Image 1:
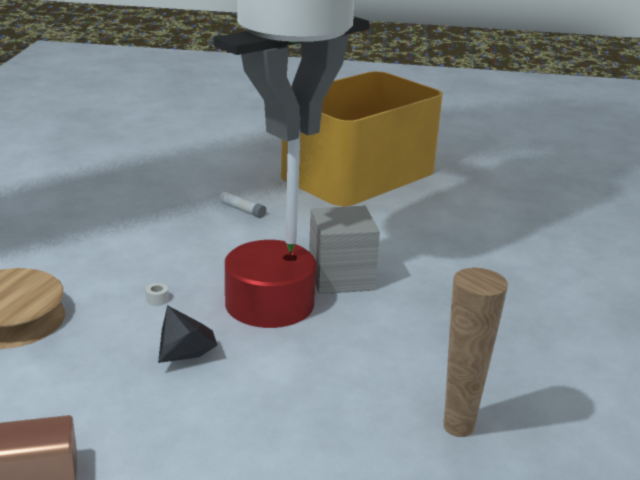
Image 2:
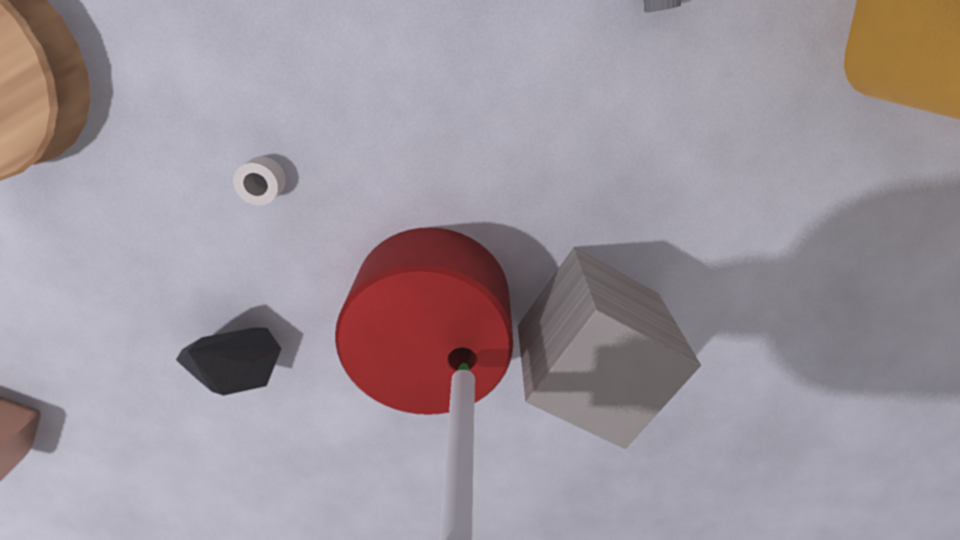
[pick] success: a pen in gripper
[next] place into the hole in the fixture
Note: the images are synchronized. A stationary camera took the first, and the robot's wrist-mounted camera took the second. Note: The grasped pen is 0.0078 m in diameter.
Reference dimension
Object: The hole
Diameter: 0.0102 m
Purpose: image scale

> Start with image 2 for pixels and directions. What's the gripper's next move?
It's lined up and straight, so push it straight in.
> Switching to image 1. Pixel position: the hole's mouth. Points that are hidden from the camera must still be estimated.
(290, 257)
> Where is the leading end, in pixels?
(290, 254)
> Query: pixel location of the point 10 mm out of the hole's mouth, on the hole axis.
(290, 244)
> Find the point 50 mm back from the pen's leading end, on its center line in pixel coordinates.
(292, 189)
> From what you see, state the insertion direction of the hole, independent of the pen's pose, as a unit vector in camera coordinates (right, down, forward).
[-0.04, 0.88, 0.47]
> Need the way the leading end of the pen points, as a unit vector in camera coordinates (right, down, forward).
[-0.04, 0.88, 0.47]
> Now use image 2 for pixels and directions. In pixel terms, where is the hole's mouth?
(462, 360)
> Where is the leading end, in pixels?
(464, 361)
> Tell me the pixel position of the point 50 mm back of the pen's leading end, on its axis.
(459, 469)
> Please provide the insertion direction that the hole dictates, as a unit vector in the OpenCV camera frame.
[0.00, -0.42, 0.91]
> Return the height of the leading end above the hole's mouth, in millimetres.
2.0 mm
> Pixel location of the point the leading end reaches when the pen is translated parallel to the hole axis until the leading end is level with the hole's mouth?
(464, 358)
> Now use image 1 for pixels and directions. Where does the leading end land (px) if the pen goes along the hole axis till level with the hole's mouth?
(290, 256)
